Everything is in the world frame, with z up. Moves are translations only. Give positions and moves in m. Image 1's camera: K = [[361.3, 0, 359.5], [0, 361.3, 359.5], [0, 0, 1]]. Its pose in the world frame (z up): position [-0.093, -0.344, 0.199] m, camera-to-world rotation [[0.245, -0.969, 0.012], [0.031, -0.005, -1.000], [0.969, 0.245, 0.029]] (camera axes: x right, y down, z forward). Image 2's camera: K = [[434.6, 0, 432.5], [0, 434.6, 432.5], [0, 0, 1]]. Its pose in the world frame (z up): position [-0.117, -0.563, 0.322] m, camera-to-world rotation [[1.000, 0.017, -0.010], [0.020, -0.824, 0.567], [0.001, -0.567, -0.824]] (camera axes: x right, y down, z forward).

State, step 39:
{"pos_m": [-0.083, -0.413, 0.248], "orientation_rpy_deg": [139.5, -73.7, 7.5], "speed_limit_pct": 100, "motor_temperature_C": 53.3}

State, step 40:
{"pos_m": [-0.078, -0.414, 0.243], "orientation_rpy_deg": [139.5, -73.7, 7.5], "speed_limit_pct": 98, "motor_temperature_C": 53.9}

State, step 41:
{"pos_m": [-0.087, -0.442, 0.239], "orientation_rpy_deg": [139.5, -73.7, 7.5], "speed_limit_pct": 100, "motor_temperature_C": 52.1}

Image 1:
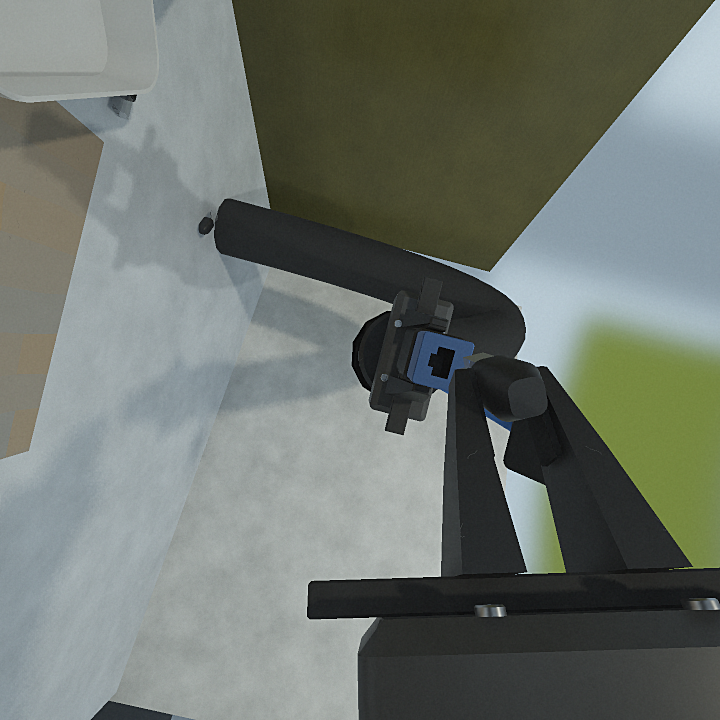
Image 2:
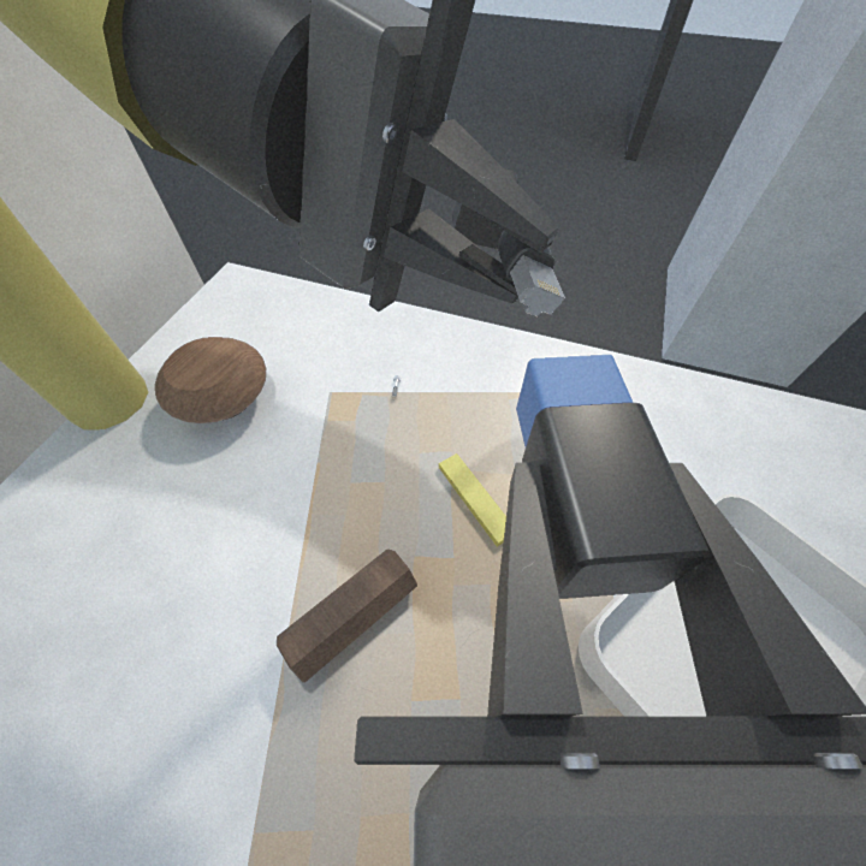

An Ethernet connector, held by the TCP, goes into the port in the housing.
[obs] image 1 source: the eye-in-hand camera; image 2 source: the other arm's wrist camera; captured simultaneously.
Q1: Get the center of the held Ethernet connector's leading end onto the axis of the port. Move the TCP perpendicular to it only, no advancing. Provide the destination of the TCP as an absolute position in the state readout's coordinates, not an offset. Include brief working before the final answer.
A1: Now at [-0.087, -0.442, 0.239]
Move by [-0.001, 0.000, -0.004]
x: -0.087 - 0.001 = -0.088
y: -0.442 + 0.000 = -0.442
z: 0.239 - 0.004 = 0.235
So: [-0.088, -0.442, 0.235]
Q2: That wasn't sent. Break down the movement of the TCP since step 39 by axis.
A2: [-0.004, -0.029, -0.009]
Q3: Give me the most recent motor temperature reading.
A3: 52.1 C
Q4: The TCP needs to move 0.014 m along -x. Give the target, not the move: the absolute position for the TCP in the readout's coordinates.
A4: [-0.101, -0.442, 0.239]
